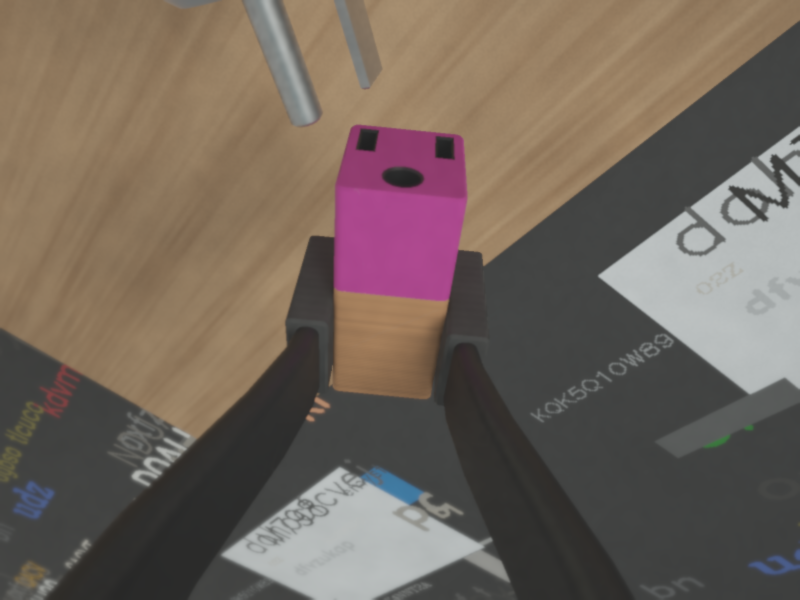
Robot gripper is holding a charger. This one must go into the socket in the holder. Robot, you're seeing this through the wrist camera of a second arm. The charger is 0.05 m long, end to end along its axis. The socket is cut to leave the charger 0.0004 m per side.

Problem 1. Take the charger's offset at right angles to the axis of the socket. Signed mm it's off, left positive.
12.8 mm
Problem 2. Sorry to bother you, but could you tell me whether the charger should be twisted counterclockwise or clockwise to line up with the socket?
Counterclockwise
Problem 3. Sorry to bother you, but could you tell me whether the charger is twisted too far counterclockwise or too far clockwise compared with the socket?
Clockwise
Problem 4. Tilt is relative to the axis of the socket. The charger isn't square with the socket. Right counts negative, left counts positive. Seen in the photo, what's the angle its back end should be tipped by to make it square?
-19°
